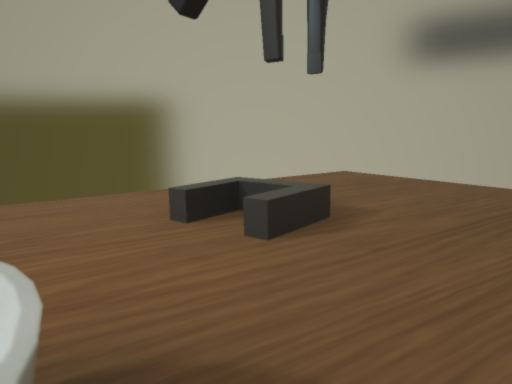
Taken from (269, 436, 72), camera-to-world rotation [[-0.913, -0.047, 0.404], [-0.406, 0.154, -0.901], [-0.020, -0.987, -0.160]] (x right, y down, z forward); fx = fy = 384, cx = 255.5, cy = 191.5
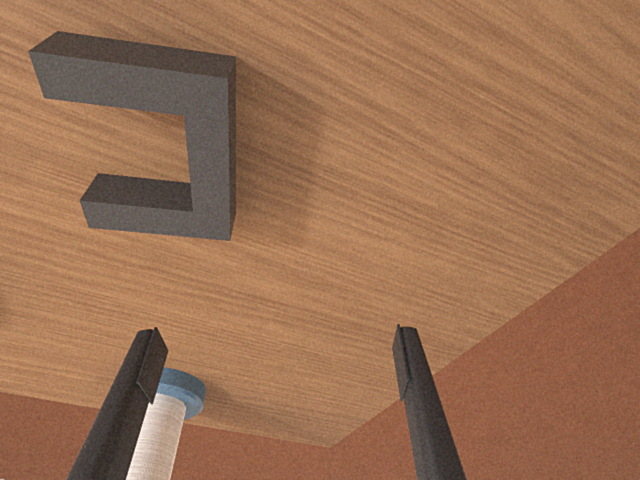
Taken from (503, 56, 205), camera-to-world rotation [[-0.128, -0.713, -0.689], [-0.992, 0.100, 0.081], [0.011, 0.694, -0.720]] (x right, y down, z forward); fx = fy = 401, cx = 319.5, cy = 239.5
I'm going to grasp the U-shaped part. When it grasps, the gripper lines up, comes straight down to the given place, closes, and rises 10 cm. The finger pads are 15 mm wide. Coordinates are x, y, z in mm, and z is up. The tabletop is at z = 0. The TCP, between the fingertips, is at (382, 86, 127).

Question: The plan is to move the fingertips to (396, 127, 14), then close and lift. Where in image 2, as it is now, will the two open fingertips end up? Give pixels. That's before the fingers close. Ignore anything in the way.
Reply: (135, 150) and (287, 148)

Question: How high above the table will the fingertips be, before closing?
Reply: 14 mm

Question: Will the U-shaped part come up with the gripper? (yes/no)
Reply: yes

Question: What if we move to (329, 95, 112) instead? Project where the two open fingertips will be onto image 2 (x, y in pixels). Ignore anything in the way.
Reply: (197, 374) and (370, 372)

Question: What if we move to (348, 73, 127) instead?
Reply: (225, 381) and (424, 379)

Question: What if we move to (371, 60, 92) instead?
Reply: (252, 278) and (443, 276)

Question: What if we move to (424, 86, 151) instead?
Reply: (66, 331) and (409, 327)
